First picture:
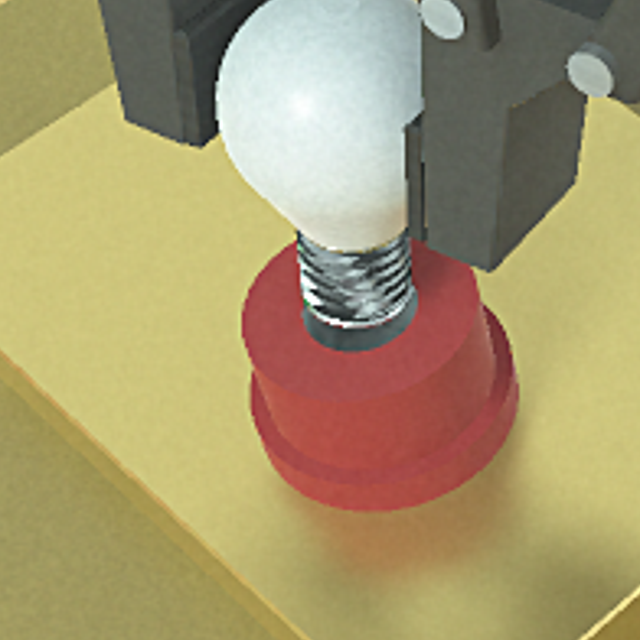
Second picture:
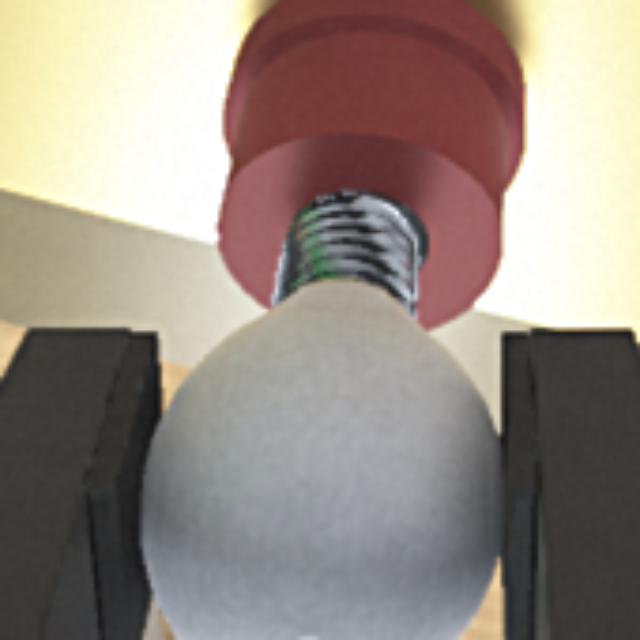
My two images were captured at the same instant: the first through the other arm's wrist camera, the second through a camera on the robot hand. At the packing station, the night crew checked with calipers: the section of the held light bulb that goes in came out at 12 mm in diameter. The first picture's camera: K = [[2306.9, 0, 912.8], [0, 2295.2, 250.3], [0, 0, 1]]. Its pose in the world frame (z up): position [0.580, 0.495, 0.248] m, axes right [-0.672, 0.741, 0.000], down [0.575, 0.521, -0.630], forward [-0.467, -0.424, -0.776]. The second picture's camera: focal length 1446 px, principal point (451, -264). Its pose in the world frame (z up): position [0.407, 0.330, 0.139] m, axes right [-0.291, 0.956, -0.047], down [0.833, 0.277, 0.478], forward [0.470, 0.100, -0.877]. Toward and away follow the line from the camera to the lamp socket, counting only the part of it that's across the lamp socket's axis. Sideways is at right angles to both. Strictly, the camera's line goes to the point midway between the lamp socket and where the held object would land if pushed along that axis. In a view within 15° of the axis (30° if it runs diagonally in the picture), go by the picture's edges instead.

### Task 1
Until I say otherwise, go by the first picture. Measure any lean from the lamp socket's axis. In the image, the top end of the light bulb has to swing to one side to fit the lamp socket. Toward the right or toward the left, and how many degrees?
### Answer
Toward the left, 10°
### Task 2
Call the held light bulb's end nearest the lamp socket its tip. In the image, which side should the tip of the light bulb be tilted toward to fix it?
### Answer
Right
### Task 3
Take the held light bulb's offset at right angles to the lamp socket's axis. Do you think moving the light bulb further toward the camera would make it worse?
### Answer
No
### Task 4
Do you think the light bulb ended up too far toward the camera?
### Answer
No
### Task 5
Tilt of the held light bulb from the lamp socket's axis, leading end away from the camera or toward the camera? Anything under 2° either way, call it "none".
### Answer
toward
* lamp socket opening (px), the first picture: (360, 306)
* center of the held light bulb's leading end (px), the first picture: (357, 293)
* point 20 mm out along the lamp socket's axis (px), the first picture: (323, 187)
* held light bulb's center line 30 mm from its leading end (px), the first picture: (345, 79)
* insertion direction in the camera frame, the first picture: [0.00, 0.63, 0.78]
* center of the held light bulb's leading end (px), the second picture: (351, 246)
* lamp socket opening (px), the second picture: (359, 241)
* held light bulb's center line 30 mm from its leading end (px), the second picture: (321, 531)
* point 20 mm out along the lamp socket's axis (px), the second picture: (332, 447)
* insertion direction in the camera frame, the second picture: [0.05, -0.48, 0.88]
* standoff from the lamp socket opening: 1.2 mm
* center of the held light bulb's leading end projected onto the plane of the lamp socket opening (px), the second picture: (352, 235)
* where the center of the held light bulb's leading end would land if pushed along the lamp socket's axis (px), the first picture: (359, 300)
